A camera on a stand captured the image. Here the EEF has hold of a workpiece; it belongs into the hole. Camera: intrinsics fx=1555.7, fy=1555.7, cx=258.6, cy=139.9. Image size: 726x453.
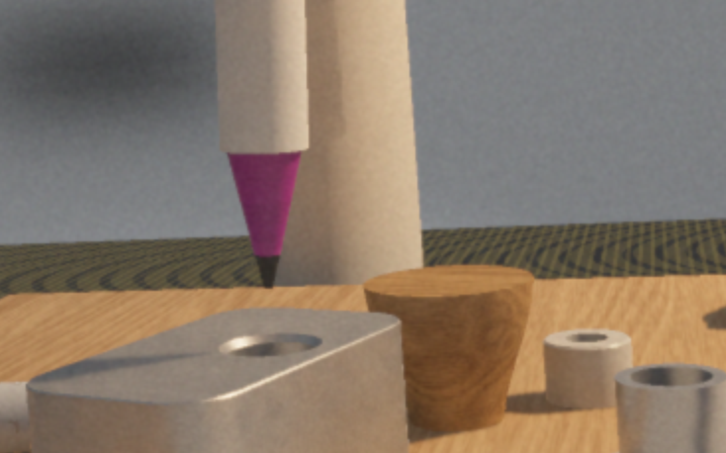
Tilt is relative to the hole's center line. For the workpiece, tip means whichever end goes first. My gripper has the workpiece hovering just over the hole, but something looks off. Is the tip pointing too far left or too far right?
Too far left.
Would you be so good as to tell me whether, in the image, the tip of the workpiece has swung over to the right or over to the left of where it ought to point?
It has swung 2° over to the left.
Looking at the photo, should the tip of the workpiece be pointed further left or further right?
It should be pointed further right.
